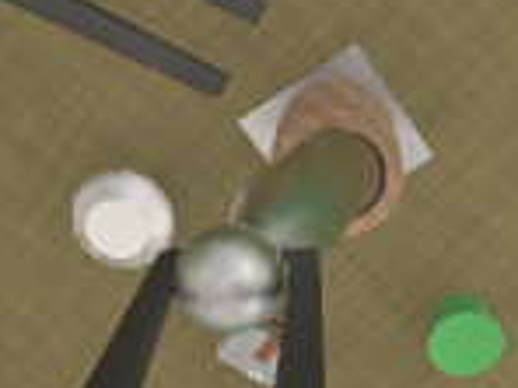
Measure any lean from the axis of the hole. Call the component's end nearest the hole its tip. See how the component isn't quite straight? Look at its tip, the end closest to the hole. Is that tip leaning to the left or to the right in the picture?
Right
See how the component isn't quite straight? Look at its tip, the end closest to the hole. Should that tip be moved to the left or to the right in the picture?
Left
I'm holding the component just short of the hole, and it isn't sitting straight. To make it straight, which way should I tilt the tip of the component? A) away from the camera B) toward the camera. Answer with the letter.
B
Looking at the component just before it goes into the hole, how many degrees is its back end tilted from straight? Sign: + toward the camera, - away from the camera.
+2.0°
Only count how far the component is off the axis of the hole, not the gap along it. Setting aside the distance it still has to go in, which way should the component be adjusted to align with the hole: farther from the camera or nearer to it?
Farther
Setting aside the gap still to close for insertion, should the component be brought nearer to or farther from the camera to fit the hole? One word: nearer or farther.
farther
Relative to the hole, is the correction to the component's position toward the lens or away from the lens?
Away from the lens
